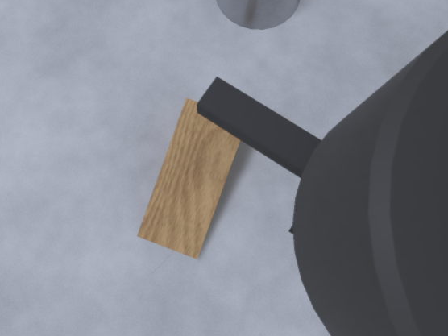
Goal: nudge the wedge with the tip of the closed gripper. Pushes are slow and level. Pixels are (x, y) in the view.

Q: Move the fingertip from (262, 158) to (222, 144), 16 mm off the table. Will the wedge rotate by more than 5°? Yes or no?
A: Yes
